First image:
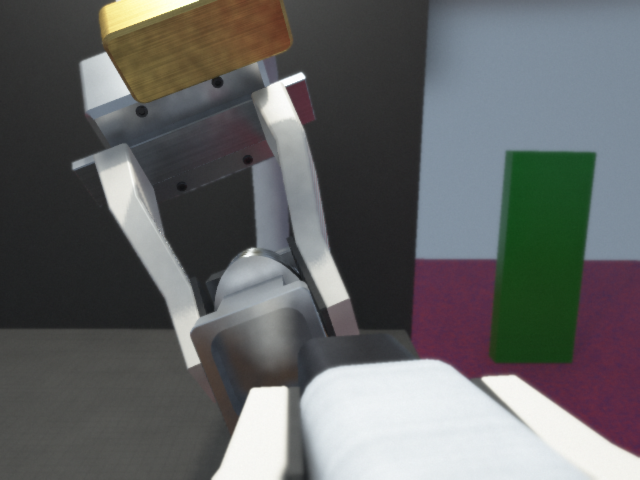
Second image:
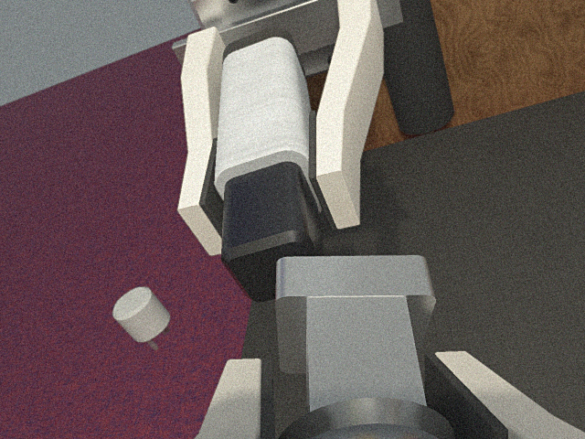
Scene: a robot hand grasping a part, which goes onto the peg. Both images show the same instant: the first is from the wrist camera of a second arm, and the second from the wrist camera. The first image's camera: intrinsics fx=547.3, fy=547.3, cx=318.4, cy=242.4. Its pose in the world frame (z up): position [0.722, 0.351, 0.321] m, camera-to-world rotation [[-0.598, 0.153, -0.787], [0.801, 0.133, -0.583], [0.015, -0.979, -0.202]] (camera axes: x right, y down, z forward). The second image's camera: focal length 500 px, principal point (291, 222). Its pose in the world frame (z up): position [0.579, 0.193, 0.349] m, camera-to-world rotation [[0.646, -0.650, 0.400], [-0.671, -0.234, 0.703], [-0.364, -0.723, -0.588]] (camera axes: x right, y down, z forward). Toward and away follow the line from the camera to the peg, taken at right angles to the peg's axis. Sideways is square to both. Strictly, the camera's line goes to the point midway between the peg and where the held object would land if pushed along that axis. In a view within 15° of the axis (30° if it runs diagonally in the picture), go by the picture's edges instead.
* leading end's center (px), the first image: (269, 364)
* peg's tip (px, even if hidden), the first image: (349, 383)
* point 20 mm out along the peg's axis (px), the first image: (334, 358)
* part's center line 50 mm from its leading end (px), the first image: (270, 320)
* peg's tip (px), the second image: (276, 273)
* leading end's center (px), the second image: (347, 299)
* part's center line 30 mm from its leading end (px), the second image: (359, 427)
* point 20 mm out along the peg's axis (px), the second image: (279, 339)
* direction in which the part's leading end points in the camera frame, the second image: [0.00, -0.72, 0.69]
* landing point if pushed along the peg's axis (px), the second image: (338, 252)
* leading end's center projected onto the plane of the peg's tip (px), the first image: (273, 384)
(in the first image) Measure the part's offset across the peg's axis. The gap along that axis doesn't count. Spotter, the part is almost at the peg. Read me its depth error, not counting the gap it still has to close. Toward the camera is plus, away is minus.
+7.1 mm
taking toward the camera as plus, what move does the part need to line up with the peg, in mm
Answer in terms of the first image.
-7.1 mm
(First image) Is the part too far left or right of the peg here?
left
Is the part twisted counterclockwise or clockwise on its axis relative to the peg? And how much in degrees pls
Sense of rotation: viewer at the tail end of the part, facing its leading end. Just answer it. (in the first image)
clockwise, 18 degrees
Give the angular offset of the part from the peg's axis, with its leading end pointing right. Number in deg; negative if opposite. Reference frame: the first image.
-4
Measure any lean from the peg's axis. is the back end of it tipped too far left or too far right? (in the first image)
right
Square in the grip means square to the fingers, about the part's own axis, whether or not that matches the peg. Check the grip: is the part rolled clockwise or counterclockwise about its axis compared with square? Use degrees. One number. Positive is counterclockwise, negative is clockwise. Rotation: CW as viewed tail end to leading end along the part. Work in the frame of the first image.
2
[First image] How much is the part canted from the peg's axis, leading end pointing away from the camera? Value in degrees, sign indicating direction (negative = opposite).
-2
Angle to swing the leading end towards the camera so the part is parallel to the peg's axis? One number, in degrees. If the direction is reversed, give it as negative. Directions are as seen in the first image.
-2
